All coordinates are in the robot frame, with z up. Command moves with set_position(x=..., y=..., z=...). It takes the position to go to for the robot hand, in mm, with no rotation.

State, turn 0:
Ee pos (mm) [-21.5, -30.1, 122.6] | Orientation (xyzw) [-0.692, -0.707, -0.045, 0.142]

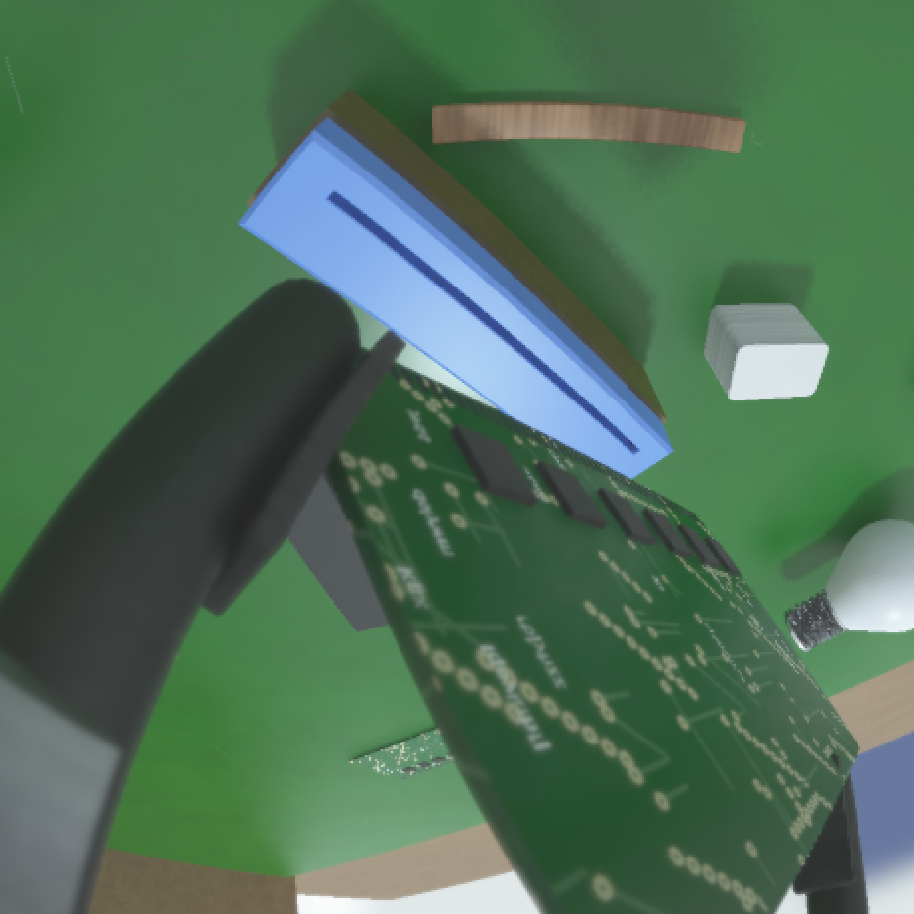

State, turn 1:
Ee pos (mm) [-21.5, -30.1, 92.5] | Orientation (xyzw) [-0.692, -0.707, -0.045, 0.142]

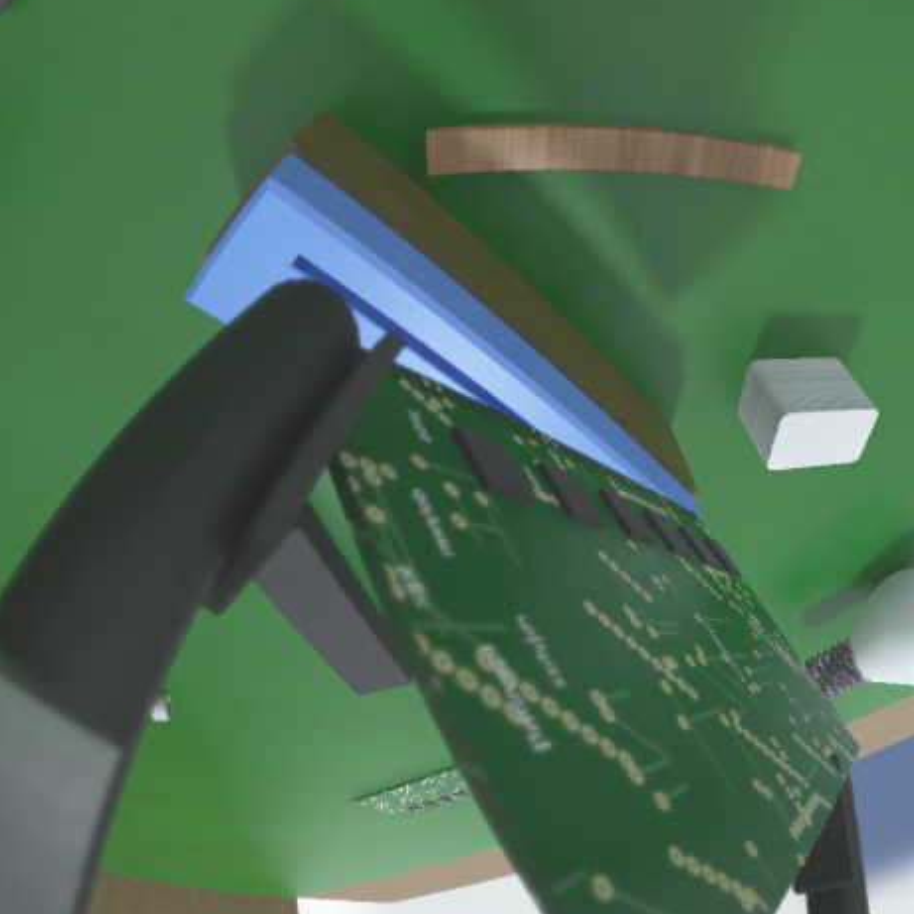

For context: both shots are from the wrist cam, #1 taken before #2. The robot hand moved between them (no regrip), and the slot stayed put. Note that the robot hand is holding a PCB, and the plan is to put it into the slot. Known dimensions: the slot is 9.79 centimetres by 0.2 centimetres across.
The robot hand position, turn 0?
[-21.5, -30.1, 122.6]

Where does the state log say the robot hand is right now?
[-21.5, -30.1, 92.5]
